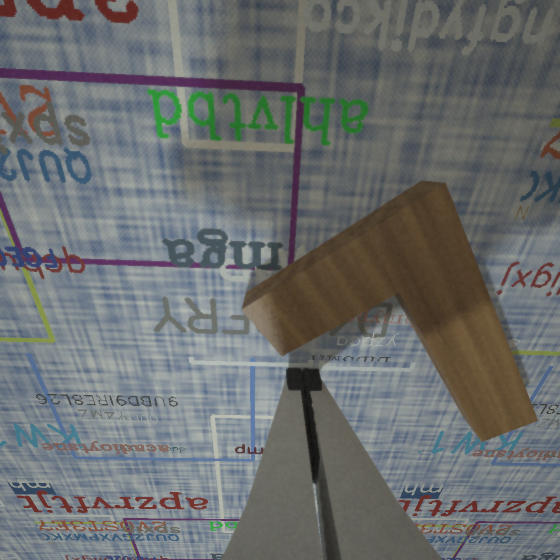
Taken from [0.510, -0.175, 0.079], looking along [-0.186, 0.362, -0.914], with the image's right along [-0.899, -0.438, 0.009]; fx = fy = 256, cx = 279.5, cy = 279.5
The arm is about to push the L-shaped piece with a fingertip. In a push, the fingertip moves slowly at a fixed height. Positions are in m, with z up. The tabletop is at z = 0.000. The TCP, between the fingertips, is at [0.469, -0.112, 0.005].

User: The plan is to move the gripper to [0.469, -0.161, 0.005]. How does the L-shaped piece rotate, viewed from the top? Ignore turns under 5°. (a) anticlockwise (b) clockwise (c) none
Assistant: b
